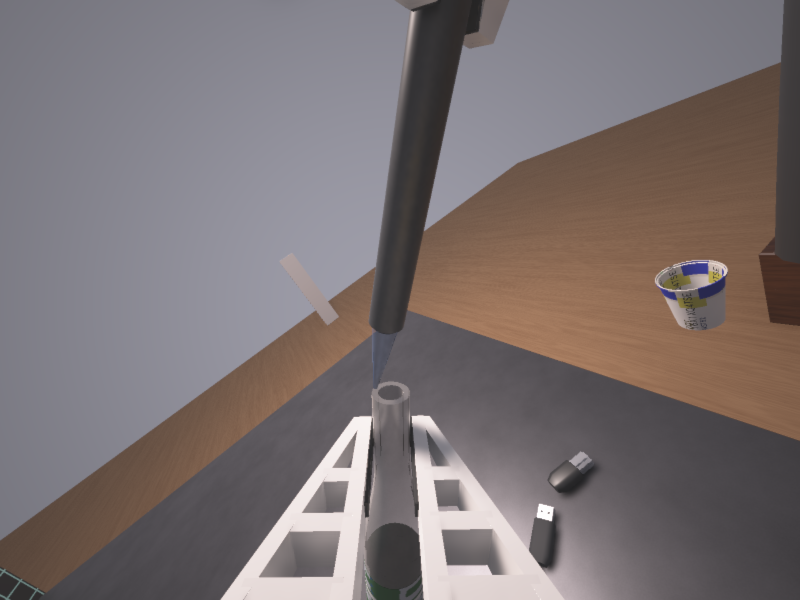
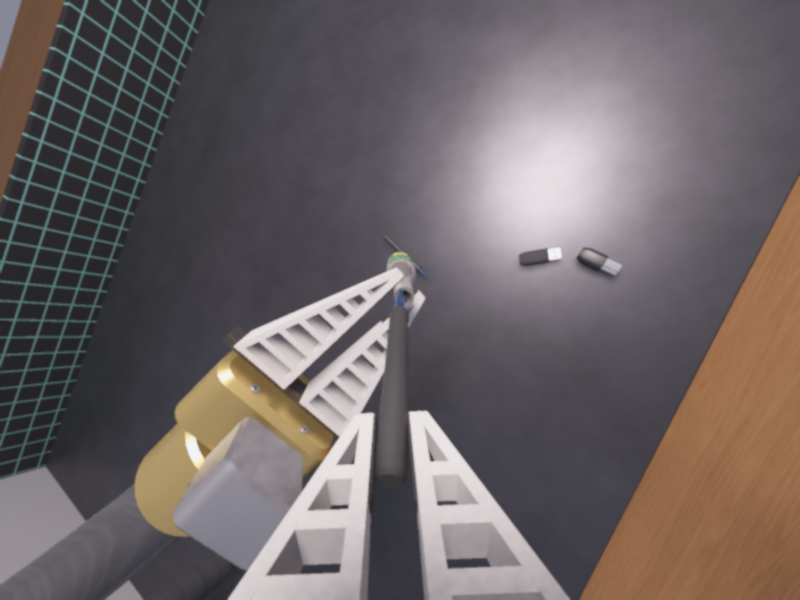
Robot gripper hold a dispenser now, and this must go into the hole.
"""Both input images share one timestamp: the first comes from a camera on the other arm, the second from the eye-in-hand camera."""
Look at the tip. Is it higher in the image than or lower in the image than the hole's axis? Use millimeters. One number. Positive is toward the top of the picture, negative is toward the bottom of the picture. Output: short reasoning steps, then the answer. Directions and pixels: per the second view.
Tip at (400, 289), hole at (404, 296)
Gap along the axis ≈ 0.7 mm
Pushed straight in, it lands at (400, 289)
Its miss has a component of 7.6 px toward the top of the picture
Scale that way ≈ 2.05 px/mm
Offset = 7.6 / 2.05 = 3.7 mm
So: 3.7
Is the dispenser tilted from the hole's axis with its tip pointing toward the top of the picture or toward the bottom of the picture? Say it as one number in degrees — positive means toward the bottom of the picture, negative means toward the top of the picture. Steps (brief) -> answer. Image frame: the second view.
Tip at (400, 289)
50 mm back along its center line: (396, 362)
If it were straight, that would be at (404, 326)
The difference has a component of 39.2 px toward the bottom of the picture
At about 2.83 px/mm, that's 39.2 / 2.83 = 13.9 mm
Its back end leans asin(13.9 / 50) = 16° that way, so its tip points toward the top of the picture
So: -16
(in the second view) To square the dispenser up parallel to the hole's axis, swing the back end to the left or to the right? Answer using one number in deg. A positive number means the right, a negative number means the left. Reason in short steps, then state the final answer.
Tip at (400, 289)
50 mm back along its center line: (396, 362)
If it were straight, that would be at (404, 326)
The difference has a component of 7.6 px to the left
At about 3.06 px/mm, that's 7.6 / 3.06 = 2.5 mm
Its back end leans asin(2.5 / 50) = 3° that way, so its tip points to the right
So: 3
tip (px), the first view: (375, 387)
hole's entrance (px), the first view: (390, 392)
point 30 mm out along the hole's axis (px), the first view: (387, 276)
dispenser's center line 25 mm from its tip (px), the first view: (389, 305)
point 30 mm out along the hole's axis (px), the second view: (407, 316)
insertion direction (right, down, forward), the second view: [0.00, -0.28, 0.96]
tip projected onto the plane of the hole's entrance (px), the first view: (375, 389)
